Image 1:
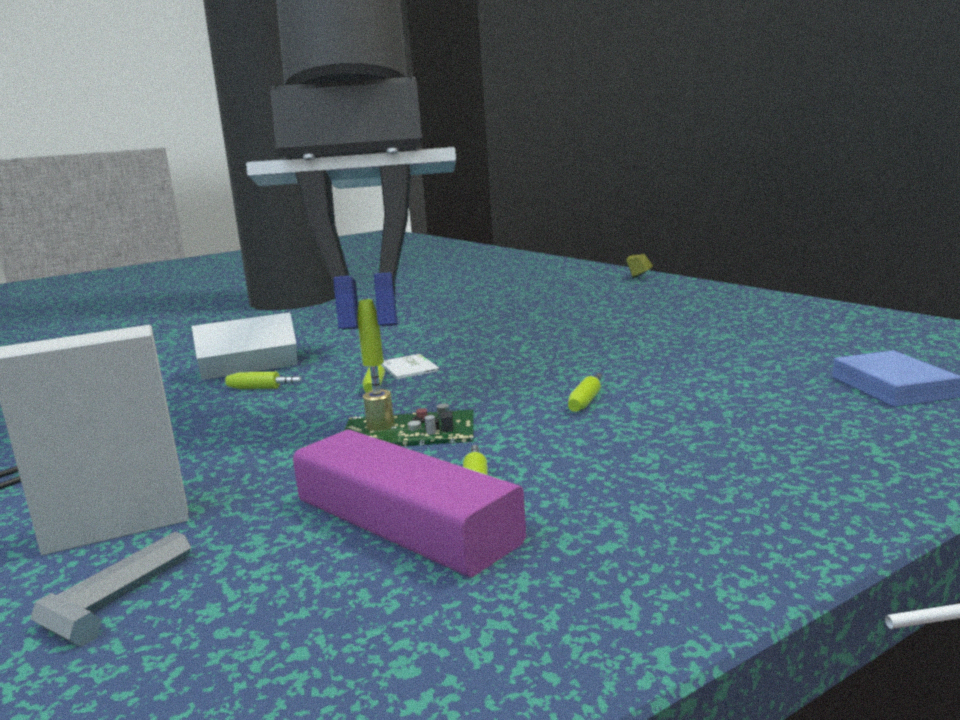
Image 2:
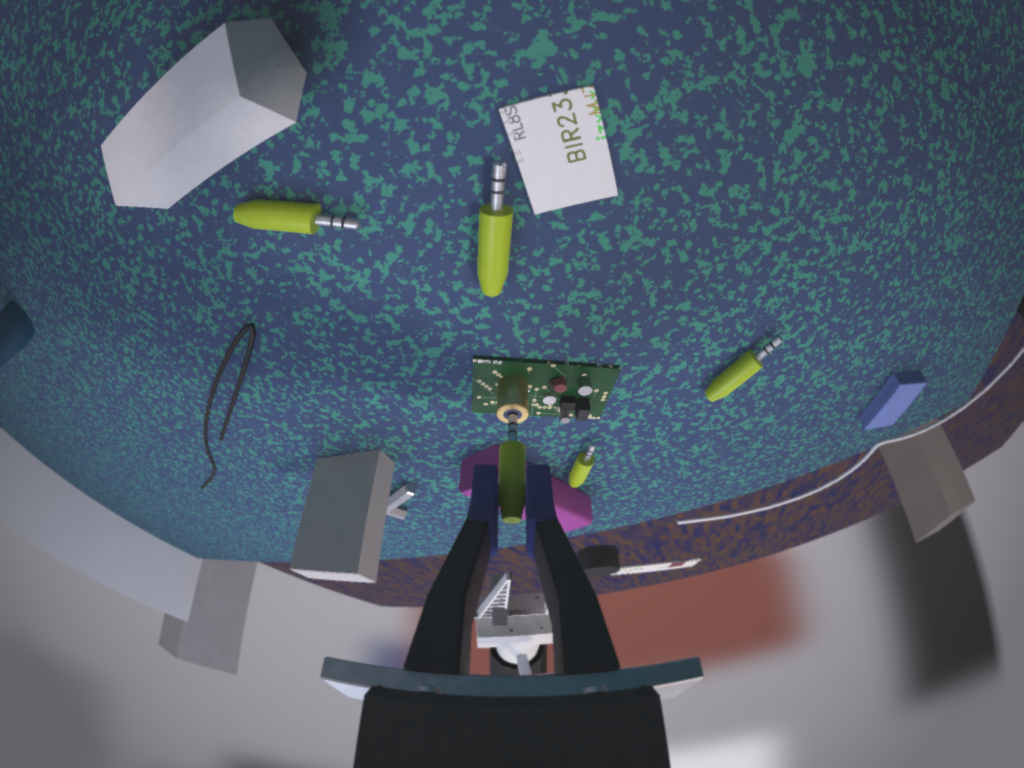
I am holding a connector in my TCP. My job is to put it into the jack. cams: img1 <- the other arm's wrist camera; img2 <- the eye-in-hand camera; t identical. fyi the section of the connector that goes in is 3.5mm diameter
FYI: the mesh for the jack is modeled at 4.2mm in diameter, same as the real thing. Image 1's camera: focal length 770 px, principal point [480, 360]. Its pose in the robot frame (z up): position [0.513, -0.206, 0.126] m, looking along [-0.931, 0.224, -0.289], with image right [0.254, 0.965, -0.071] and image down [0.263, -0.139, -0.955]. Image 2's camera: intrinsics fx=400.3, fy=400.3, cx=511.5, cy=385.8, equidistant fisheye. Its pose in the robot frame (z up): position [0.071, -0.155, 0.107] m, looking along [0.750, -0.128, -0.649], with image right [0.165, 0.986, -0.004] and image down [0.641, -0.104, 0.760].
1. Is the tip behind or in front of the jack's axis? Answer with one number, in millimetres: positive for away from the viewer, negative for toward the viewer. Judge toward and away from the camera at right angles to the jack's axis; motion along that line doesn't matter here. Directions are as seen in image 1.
-0.3
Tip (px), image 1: [377, 393]
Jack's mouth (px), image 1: [376, 393]
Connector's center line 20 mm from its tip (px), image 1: [371, 350]
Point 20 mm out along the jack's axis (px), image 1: [371, 350]
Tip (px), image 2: [512, 415]
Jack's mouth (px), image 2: [512, 414]
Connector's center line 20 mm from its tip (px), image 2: [512, 461]
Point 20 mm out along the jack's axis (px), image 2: [512, 461]
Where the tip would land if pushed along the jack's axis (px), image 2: [512, 415]
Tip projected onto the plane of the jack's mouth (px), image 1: [377, 394]
